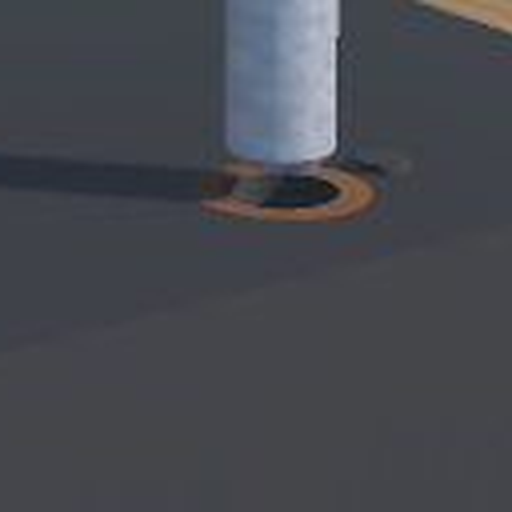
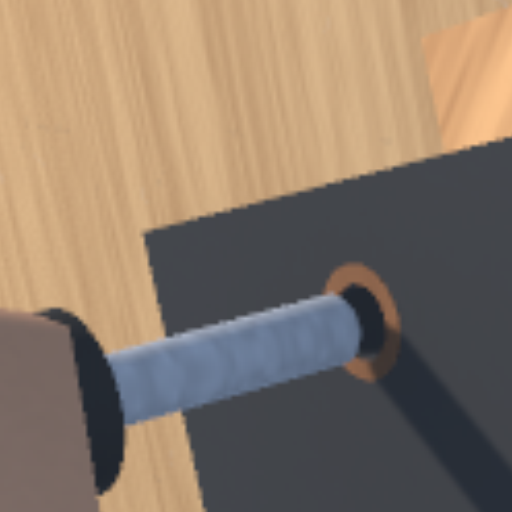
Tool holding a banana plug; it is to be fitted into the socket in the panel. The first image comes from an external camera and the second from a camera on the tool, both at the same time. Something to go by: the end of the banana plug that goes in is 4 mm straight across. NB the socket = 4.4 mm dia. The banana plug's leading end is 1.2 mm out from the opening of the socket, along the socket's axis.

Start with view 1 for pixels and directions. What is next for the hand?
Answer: It's lined up and straight, so guide it straight in.
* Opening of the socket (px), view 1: (280, 192)
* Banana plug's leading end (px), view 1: (280, 161)
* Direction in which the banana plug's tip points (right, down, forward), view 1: [-0.04, 0.91, 0.40]
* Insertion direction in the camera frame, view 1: [-0.05, 0.91, 0.40]
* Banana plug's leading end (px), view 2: (344, 326)
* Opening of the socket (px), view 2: (360, 322)
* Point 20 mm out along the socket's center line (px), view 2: (57, 404)
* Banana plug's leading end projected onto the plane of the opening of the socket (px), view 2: (361, 322)
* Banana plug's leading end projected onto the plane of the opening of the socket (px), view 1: (279, 192)
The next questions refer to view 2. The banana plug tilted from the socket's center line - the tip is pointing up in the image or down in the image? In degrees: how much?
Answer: 0°
